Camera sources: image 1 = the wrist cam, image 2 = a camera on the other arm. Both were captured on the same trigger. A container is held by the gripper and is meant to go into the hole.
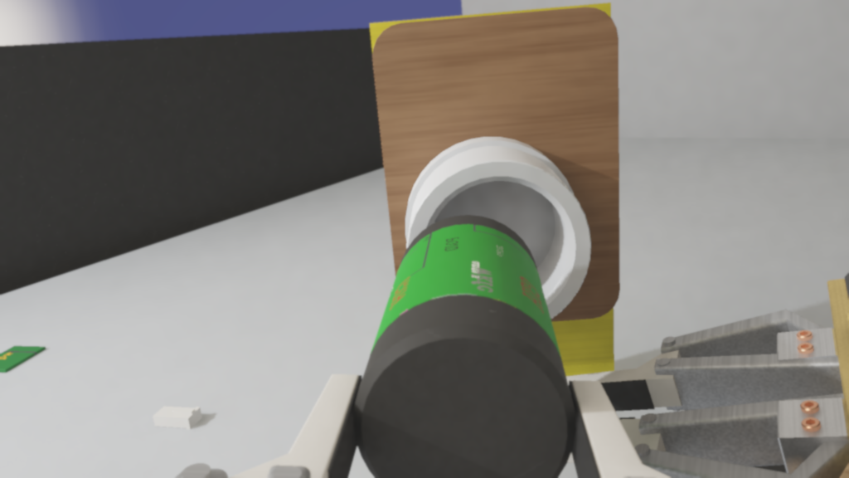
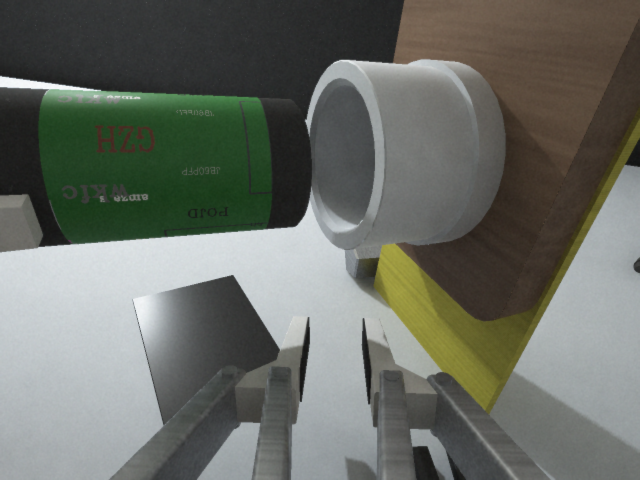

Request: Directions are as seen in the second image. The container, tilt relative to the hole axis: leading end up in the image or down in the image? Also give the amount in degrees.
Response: 1° down

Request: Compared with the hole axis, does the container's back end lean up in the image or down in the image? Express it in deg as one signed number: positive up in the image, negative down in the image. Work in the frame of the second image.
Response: 1

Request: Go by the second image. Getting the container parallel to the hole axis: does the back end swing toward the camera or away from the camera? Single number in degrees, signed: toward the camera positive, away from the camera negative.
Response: 3

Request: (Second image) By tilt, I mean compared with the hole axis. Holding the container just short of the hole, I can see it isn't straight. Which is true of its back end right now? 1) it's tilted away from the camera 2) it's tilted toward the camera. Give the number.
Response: 1

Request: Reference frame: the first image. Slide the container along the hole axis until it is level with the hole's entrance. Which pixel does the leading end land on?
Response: (466, 269)

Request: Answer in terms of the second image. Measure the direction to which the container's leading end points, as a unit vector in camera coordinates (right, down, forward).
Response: [0.94, -0.09, 0.33]

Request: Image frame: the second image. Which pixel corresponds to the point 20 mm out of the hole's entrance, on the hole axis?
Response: (280, 162)

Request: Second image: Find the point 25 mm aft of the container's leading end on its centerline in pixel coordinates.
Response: (223, 166)

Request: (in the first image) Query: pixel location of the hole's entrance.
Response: (498, 251)

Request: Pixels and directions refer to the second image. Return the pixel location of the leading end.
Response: (293, 165)

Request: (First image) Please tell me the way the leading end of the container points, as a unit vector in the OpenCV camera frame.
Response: [0.06, -0.28, 0.96]

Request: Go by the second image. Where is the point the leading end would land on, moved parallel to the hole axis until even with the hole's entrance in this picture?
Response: (321, 164)

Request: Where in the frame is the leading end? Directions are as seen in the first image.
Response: (467, 280)

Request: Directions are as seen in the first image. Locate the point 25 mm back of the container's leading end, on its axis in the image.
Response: (467, 310)

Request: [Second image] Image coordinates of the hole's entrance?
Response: (335, 160)

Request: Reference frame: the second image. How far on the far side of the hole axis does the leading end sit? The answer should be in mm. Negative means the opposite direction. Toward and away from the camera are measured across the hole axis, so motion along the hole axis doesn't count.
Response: 12.6

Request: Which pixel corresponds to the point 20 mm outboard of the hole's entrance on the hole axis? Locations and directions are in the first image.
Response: (504, 271)
